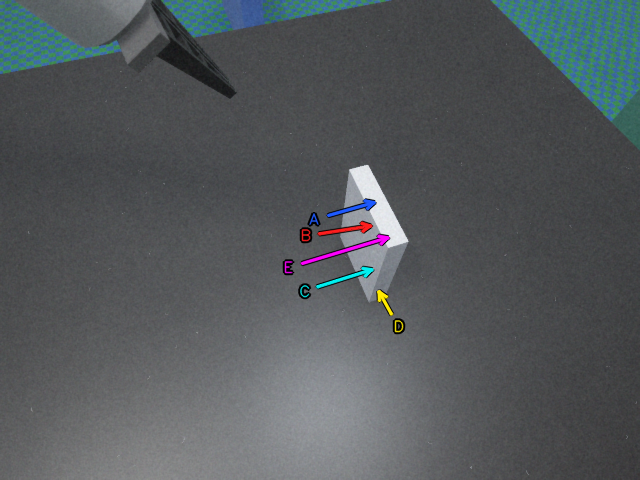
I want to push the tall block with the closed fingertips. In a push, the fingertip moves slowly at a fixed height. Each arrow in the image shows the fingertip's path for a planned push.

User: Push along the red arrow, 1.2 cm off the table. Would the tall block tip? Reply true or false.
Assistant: false
